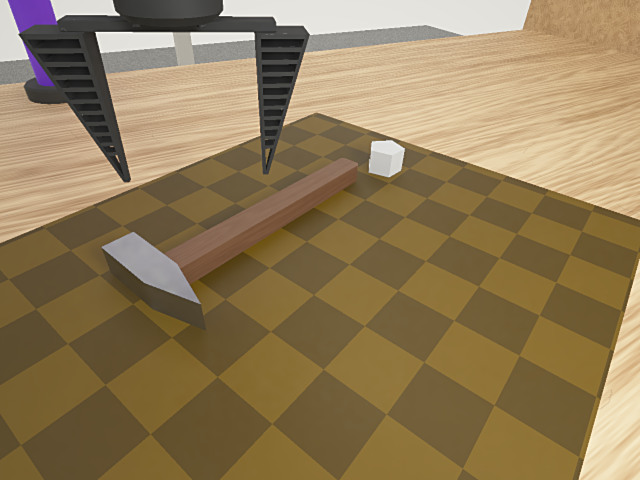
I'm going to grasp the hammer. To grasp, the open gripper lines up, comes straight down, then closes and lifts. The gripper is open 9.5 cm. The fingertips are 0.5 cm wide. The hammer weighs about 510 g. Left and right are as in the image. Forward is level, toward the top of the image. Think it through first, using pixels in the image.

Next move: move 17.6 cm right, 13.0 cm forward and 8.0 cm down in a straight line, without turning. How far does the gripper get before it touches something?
Path of the gripper's tip: [198, 176] to [393, 188]
Height above the table: 7.5 cm to -0.5 cm
After 16.2 cm, a finger hits the hammer at [303, 189].
Answer: About 16.2 cm
